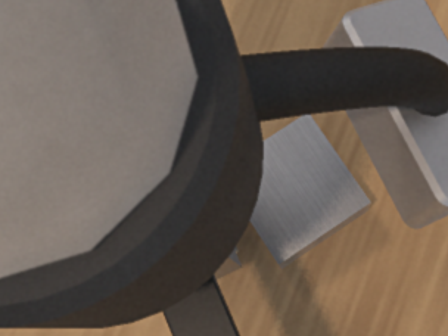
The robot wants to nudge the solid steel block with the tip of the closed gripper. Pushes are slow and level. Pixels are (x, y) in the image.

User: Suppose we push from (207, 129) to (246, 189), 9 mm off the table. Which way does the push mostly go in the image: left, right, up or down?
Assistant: down

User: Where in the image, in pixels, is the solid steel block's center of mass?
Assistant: (294, 191)

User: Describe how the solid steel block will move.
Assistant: It slides, and turns counterclockwise by about 20° (seen from above).
